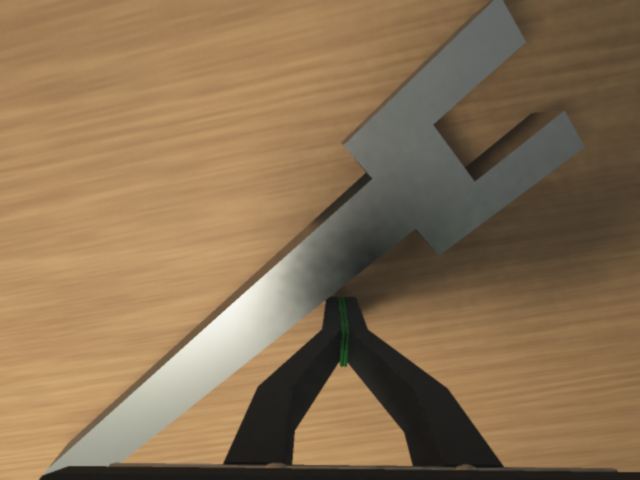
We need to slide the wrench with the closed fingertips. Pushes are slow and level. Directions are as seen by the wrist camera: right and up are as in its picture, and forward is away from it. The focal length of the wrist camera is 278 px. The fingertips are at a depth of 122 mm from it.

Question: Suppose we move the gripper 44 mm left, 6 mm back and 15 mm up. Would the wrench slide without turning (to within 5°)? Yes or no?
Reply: No

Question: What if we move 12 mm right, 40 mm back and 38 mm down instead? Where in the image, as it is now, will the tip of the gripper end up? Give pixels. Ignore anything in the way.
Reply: [392, 479]

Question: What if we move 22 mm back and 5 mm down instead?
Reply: [344, 342]

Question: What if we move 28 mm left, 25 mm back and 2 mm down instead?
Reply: [266, 336]

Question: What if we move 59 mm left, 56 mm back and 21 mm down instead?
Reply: [107, 463]
